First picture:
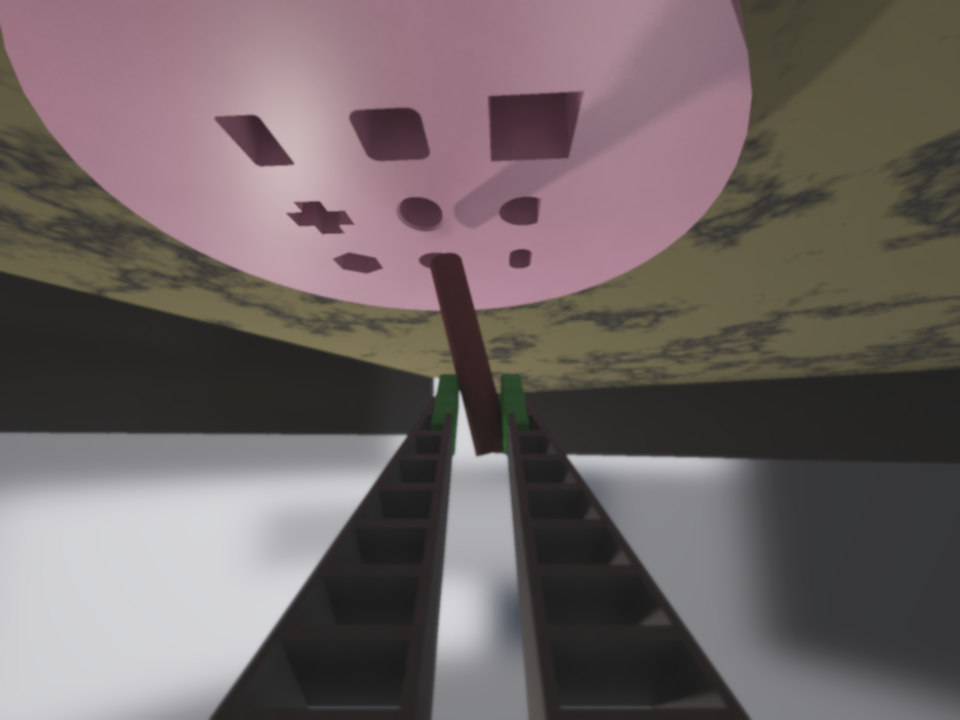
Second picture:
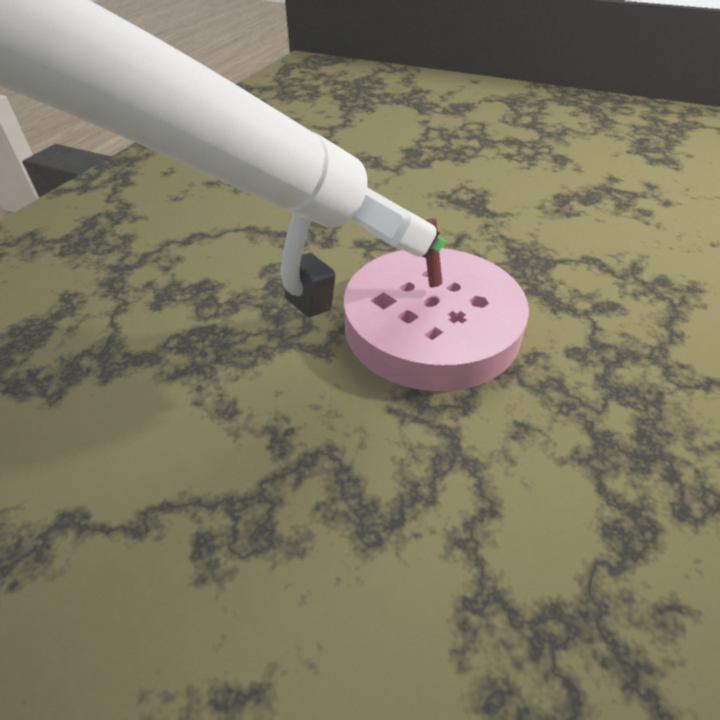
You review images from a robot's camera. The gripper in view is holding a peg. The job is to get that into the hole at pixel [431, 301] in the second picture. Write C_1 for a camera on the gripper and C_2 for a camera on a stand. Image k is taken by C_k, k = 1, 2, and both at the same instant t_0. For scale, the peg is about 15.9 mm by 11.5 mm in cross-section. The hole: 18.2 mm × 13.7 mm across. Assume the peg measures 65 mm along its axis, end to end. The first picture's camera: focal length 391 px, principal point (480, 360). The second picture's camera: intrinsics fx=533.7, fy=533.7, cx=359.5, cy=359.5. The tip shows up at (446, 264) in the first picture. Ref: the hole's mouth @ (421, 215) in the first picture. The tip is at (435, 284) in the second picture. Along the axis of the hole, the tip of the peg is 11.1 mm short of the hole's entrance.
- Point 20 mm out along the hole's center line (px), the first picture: (419, 273)
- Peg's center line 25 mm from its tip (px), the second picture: (433, 261)
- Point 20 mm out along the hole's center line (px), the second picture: (433, 285)
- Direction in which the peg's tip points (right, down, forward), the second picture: [0.18, 0.81, 0.57]
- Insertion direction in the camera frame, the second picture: [0.01, 0.70, 0.71]
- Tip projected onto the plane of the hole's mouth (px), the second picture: (434, 293)
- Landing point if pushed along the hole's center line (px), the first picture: (446, 234)
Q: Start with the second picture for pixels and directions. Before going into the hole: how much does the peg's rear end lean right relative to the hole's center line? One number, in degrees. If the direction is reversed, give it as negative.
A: -11
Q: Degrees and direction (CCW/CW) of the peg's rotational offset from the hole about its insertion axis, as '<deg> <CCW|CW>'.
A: 3 CW
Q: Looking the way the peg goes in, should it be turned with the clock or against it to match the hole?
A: Against it
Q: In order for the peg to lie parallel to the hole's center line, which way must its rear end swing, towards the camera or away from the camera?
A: Towards
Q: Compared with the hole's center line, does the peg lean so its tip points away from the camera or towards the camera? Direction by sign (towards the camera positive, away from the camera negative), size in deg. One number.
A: 9
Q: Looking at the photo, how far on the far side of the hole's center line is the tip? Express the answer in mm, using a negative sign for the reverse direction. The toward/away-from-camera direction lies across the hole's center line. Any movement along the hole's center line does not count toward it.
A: 13.8
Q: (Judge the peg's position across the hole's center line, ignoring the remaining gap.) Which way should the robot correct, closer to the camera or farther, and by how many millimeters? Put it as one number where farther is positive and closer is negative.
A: -13.8 mm
